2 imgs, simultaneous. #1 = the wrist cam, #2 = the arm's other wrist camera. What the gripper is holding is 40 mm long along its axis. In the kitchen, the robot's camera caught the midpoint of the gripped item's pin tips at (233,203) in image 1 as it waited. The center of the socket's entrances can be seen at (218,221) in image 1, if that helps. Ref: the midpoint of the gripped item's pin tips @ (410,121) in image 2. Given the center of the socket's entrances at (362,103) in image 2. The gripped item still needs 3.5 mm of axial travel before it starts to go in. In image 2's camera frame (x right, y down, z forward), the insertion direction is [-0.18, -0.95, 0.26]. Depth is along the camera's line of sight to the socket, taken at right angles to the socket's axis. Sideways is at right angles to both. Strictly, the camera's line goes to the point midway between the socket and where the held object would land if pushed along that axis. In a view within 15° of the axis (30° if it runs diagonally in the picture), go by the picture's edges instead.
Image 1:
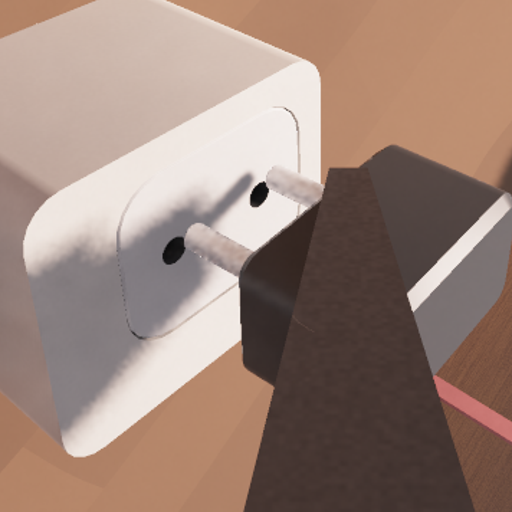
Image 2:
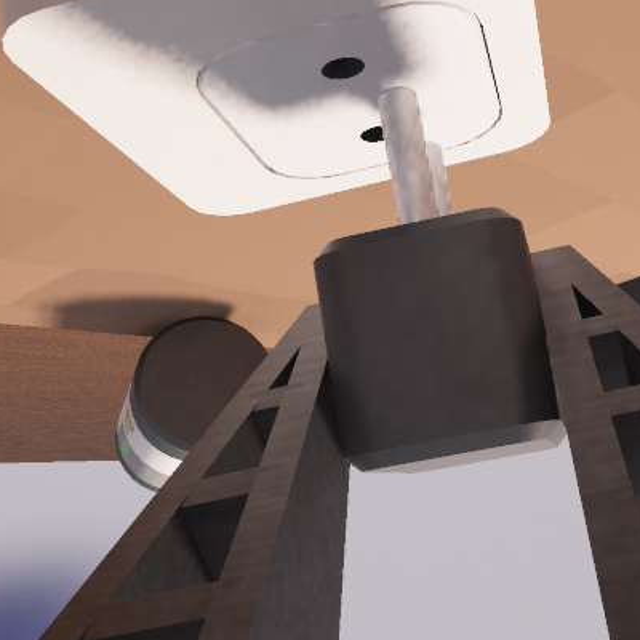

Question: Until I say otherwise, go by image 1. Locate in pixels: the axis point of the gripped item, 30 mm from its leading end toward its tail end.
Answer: (391,285)
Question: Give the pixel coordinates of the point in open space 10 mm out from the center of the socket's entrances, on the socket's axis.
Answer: (262,247)
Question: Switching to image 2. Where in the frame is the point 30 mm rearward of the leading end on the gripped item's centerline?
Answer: (455,371)
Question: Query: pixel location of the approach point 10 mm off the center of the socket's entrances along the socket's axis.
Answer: (376,180)
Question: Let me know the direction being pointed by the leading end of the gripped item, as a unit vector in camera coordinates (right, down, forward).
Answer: [-0.17, -0.97, 0.20]
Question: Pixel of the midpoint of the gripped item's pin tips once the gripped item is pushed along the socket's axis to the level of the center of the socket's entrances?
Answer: (405,94)
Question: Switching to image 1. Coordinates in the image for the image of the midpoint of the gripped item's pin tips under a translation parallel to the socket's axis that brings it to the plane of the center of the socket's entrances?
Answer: (218,194)
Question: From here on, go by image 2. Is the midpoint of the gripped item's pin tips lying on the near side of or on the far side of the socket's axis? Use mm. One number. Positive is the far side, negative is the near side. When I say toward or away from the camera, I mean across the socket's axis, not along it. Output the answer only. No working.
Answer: -0.3
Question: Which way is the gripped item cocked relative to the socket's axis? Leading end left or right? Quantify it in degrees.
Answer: Right, 1°
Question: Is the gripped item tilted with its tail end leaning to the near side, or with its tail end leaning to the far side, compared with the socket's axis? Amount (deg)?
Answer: Far side, 4°
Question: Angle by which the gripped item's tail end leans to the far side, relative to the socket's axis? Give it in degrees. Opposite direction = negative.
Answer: 4
